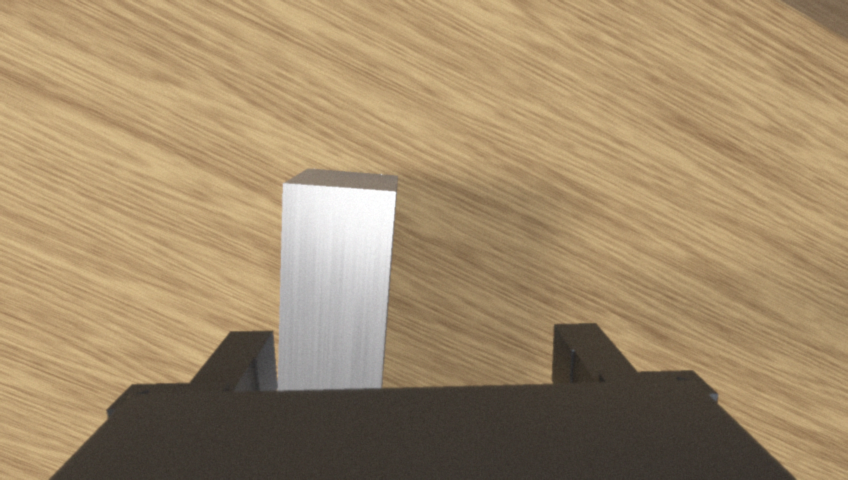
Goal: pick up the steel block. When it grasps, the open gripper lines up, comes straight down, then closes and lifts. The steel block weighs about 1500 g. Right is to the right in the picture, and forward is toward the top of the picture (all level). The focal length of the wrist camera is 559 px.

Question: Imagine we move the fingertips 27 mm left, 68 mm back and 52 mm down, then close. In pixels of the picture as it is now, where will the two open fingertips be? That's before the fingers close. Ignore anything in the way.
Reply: (250, 458) and (447, 452)

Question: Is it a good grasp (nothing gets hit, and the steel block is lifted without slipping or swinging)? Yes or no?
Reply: No
